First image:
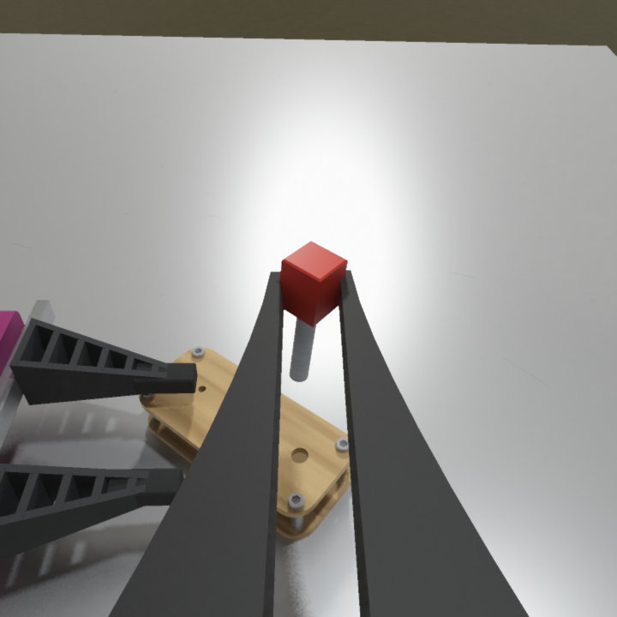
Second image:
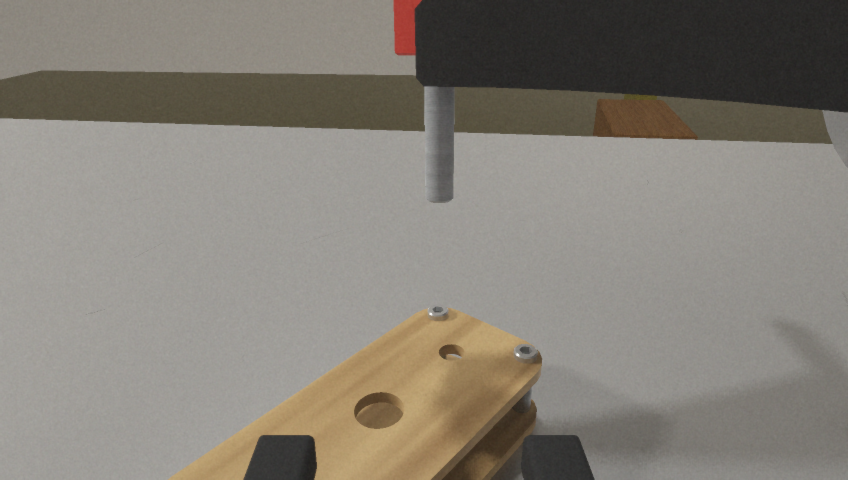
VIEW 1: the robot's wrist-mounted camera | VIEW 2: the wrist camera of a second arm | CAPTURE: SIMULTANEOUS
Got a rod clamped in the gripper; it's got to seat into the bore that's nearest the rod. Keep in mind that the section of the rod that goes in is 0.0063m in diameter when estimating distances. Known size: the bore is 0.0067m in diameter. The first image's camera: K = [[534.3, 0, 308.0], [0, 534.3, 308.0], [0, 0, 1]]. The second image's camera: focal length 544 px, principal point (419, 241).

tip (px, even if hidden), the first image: (298, 375)
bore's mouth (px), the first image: (299, 455)
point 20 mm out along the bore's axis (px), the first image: (298, 423)
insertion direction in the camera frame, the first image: [0.02, 0.74, 0.67]
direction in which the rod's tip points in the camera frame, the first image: [-0.11, 0.74, 0.67]
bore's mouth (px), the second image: (451, 352)
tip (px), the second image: (439, 200)
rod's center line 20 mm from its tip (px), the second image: (439, 109)
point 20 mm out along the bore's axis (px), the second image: (452, 286)
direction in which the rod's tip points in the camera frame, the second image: [0.01, 0.94, 0.34]
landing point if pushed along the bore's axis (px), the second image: (439, 350)
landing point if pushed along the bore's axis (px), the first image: (301, 448)

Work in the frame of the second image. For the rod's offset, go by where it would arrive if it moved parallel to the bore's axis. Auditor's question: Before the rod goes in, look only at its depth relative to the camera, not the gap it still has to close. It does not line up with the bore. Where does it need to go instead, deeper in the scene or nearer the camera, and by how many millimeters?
Nearer the camera, 1 mm

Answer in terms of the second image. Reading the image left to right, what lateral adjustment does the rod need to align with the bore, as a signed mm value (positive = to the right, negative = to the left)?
+3 mm

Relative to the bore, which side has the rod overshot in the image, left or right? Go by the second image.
Left

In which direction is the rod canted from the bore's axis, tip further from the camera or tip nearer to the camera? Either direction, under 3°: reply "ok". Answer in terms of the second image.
nearer

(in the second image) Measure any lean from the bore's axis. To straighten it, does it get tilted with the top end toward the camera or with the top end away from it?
Top toward
